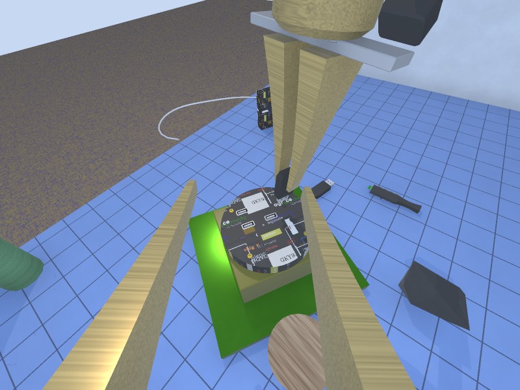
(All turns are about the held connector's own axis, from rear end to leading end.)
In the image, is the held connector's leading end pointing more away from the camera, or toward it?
Away
